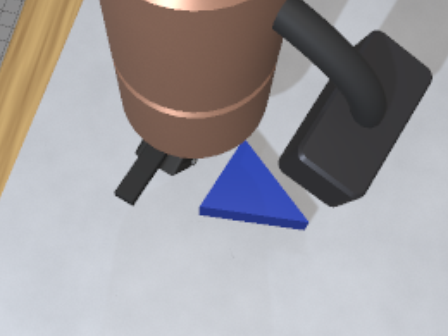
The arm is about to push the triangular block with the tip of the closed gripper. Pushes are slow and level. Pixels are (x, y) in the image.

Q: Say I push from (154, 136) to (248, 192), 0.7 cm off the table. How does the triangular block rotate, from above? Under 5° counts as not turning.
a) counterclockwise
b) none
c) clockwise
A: b
